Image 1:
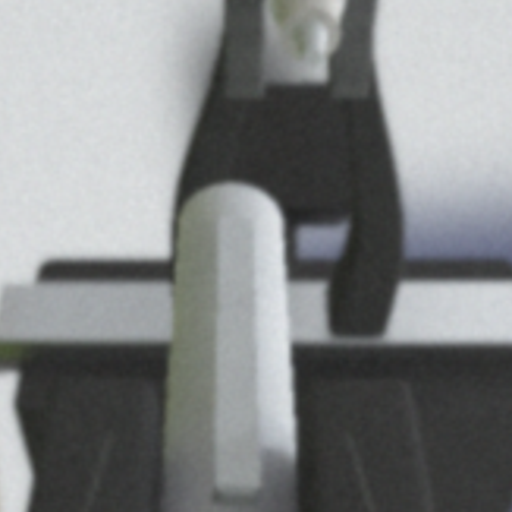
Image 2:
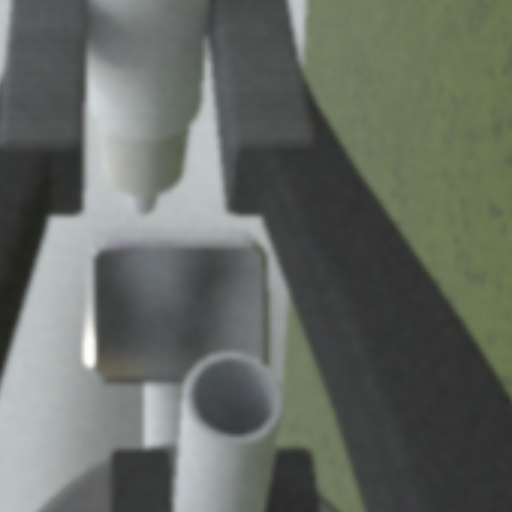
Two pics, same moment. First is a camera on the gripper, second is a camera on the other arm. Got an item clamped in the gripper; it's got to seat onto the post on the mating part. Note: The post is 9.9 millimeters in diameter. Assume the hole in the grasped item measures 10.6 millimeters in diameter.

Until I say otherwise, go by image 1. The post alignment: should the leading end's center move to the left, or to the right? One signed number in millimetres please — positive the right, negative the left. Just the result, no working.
12

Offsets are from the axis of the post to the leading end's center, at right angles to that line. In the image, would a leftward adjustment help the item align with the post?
No

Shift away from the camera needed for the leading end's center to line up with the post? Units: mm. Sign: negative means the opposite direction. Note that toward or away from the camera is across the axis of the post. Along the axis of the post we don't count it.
-4

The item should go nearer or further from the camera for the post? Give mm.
Nearer, 4 mm.

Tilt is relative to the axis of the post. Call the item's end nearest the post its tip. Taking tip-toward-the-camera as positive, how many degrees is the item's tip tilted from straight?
-3 degrees

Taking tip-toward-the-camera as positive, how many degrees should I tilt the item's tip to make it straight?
3 degrees
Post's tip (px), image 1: (312, 58)
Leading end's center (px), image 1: (230, 225)
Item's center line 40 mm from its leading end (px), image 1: (229, 478)
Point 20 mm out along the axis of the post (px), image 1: (322, 137)
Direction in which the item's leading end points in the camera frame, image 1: [0.00, -0.67, 0.74]
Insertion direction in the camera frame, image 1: [0.00, -0.71, 0.71]
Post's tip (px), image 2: (142, 204)
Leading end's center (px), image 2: (233, 396)
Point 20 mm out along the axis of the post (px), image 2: (139, 309)
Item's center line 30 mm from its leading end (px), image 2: (219, 501)
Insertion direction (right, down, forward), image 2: [0.01, -0.76, -0.65]
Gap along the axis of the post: 32 mm
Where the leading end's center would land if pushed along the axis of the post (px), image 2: (252, 239)
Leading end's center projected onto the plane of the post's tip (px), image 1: (229, 88)
